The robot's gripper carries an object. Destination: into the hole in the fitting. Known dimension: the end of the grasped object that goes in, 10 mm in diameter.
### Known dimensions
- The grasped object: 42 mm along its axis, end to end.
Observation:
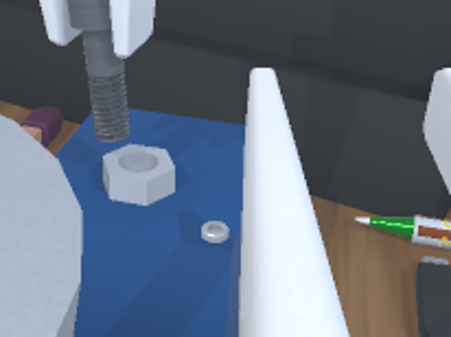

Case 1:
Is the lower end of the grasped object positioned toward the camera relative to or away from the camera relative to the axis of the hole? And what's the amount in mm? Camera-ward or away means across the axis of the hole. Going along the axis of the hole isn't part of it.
3 mm away
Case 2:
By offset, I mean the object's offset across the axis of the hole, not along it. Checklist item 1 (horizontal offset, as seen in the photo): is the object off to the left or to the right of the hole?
Left
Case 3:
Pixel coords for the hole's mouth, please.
(138, 161)
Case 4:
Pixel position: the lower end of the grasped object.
(112, 135)
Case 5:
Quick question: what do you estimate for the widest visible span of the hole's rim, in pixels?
41
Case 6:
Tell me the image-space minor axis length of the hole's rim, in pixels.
20
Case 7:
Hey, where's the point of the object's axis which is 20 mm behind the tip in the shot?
(104, 66)
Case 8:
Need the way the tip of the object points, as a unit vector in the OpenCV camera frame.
[0.09, 0.91, 0.41]
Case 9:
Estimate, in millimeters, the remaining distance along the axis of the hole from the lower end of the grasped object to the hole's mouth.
7 mm
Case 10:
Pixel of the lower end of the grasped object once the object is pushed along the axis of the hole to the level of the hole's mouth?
(113, 156)
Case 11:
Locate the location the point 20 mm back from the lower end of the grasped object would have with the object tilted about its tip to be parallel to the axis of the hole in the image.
(111, 67)
